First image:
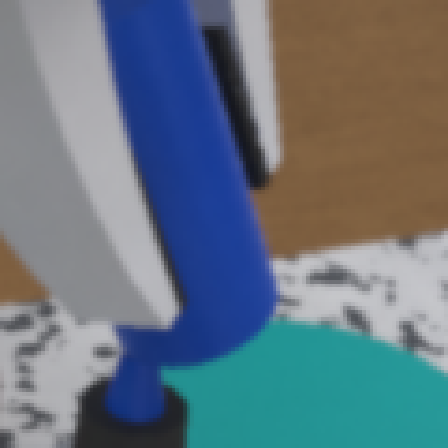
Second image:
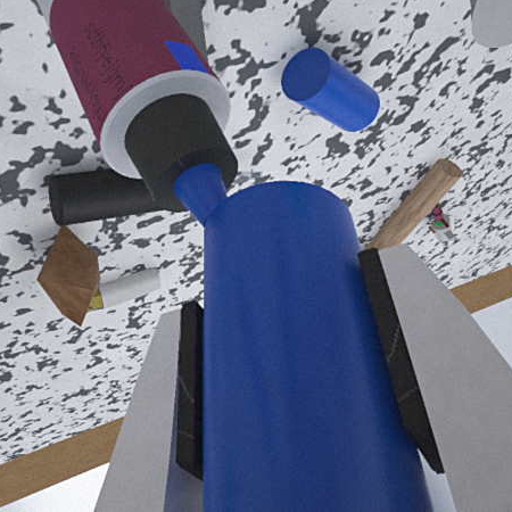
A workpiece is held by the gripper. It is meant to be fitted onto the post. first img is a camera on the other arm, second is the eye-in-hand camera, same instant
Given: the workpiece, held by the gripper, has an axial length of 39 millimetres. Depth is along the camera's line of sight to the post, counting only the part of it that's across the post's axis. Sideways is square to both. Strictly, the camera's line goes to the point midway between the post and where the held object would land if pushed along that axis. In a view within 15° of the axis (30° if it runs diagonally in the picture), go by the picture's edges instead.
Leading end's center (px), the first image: x=198, y=313
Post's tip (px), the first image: x=141, y=351
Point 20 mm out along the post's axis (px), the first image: x=160, y=189
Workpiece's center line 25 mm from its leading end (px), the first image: x=128, y=122
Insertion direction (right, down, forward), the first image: [-0.14, 0.76, 0.63]
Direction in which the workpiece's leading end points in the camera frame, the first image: [0.27, 0.65, 0.71]
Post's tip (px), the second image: x=218, y=220
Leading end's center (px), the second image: x=276, y=233
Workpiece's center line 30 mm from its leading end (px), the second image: x=309, y=478
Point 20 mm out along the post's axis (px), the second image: x=294, y=356
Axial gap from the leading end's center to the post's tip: 4 mm
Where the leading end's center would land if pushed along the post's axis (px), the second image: x=262, y=209
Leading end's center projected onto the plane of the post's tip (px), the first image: x=193, y=345
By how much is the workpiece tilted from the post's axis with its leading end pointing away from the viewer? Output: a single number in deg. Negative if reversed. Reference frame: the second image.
17
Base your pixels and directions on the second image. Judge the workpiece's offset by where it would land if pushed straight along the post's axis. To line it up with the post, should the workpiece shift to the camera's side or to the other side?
the camera's side
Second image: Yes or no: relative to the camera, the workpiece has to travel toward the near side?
Yes
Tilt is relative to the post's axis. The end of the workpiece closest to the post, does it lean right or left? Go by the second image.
It leans right.
